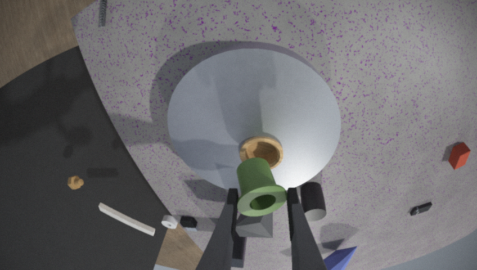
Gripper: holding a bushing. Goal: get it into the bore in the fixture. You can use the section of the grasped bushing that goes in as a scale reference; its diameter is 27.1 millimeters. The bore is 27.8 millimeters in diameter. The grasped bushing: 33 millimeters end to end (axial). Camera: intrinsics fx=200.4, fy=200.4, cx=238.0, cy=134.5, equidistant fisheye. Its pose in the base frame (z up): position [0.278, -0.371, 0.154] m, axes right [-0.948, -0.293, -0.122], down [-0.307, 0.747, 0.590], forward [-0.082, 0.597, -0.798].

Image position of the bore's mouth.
(261, 156)
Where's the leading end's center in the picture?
(252, 169)
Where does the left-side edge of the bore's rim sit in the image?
(244, 154)
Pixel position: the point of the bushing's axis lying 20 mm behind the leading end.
(258, 188)
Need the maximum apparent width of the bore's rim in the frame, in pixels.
33
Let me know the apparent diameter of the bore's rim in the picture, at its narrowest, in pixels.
24
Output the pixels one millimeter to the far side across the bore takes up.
0.9
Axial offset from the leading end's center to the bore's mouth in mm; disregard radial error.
12 mm
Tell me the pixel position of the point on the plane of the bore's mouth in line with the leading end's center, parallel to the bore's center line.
(253, 159)
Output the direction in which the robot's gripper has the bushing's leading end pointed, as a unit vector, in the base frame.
[0.27, 0.09, -0.96]
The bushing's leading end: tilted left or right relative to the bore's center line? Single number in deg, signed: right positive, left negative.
-16
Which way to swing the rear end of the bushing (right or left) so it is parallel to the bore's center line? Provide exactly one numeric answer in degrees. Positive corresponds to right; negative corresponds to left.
-16
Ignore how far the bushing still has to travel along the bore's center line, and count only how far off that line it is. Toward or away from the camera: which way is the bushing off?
Away from the camera
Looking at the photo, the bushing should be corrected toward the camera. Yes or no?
Yes
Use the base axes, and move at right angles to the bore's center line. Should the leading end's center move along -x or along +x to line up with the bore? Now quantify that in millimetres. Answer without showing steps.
4 mm -x
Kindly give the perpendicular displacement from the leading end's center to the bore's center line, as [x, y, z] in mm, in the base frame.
[-4.4, -6.4, 0.0]
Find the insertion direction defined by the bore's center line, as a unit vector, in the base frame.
[0.00, 0.00, -1.00]
